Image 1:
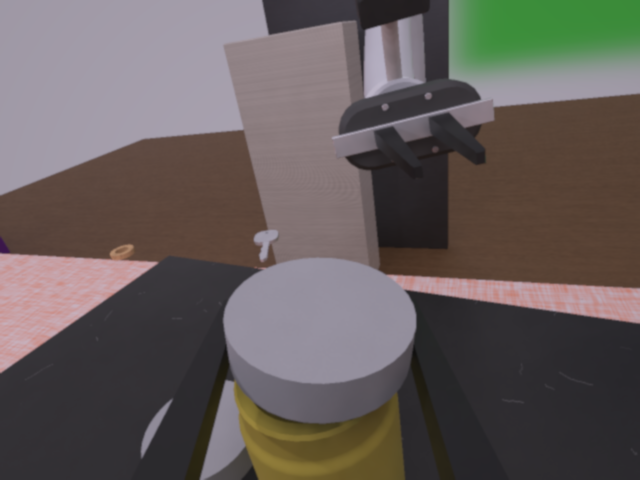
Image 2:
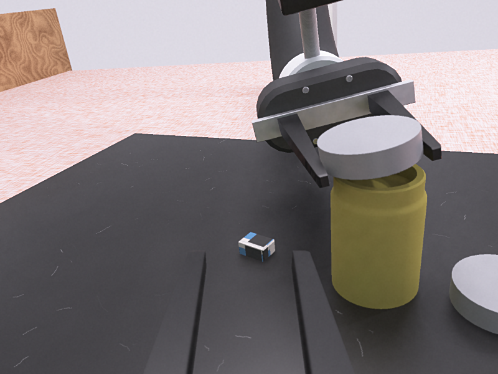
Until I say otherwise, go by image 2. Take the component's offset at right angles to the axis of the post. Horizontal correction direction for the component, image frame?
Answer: right
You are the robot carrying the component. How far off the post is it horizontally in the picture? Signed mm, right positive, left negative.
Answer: -4.5 mm
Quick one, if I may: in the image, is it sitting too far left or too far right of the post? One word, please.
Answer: left
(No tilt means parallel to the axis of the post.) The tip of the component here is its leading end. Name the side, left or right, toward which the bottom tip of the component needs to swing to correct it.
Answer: left
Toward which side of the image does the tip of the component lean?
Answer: Right
